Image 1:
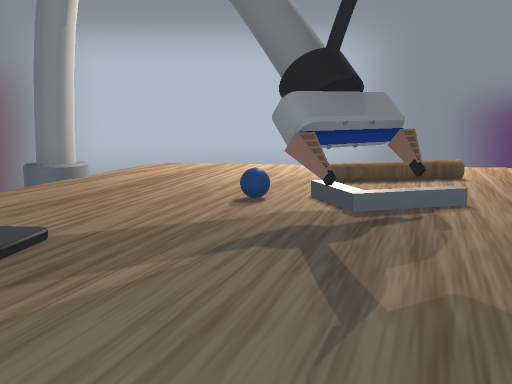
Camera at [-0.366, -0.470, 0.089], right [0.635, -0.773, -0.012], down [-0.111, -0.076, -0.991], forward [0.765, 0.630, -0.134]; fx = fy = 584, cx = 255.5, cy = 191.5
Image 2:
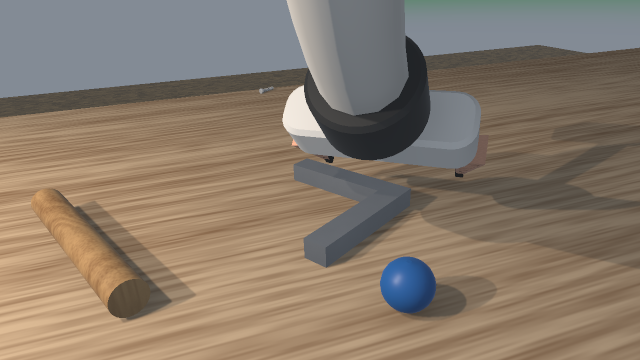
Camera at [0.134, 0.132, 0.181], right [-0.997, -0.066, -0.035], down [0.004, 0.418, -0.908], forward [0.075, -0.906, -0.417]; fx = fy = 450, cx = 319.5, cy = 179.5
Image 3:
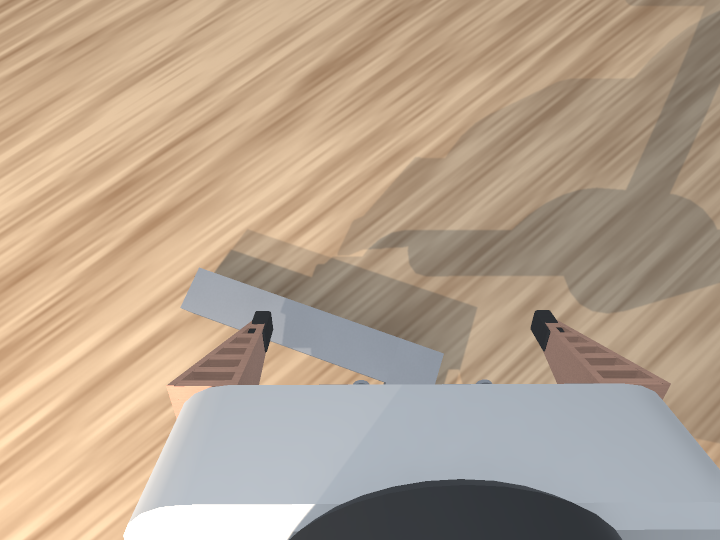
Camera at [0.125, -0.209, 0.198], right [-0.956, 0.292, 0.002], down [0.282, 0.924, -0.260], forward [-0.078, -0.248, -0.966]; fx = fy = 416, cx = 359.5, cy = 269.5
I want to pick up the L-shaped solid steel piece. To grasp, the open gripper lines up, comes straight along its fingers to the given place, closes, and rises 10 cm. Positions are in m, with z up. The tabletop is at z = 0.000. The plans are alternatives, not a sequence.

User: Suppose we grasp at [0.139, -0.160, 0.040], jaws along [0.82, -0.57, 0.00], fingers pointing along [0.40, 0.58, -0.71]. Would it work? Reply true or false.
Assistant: false

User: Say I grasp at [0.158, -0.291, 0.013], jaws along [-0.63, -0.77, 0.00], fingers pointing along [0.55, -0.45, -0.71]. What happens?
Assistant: It swings in the fingers, since they grip too far from its center of mass.
